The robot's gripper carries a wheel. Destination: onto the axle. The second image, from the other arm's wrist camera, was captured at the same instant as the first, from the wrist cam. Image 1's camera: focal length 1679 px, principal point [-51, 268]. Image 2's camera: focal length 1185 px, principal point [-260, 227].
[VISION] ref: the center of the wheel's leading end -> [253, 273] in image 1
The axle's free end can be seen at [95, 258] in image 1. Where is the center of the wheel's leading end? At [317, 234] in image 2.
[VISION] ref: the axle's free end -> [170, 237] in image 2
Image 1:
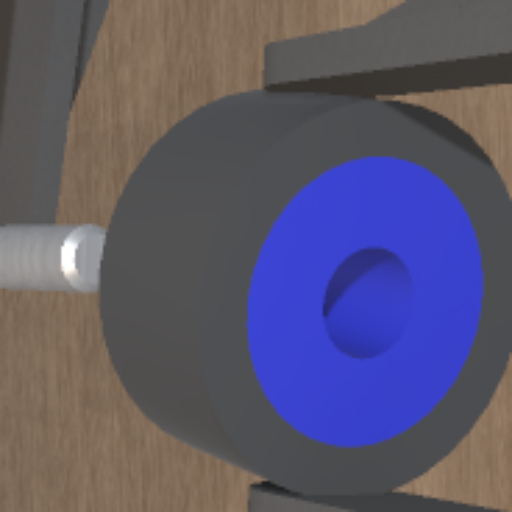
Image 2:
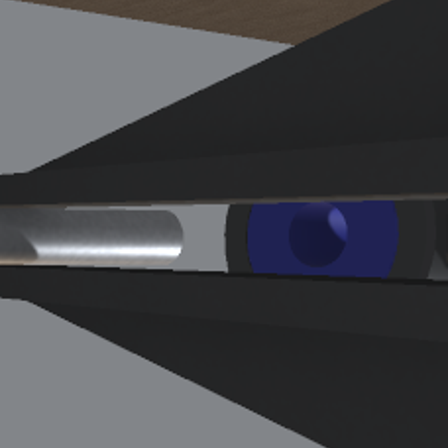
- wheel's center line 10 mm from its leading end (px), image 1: [316, 289]
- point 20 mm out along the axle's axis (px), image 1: [203, 260]
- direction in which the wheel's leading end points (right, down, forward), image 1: [-0.42, -0.15, 0.90]
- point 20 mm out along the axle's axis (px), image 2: [284, 238]
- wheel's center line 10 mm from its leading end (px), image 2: [361, 237]
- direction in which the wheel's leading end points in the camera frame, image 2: [-0.89, -0.05, -0.45]
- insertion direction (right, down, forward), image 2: [-0.95, -0.01, -0.32]
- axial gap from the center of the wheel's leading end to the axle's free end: 27.2 mm
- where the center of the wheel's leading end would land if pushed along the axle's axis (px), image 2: [165, 233]
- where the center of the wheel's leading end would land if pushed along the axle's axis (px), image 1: [99, 269]

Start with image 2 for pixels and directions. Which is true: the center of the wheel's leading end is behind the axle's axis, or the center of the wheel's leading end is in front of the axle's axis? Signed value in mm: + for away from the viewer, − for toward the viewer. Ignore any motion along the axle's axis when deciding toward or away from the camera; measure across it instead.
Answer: 1.2

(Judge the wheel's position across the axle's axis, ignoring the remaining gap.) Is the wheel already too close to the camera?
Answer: No

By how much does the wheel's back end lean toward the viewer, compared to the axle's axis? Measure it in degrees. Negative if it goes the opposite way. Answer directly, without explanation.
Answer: -8

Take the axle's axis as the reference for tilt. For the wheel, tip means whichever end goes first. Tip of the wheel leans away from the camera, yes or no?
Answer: No

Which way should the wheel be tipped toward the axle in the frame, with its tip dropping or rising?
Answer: dropping

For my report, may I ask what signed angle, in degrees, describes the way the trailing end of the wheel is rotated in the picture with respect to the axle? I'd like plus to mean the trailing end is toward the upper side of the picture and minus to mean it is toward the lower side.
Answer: -3°

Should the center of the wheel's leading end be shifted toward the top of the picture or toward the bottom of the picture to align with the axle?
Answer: down

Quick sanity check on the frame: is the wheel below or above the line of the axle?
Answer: Above
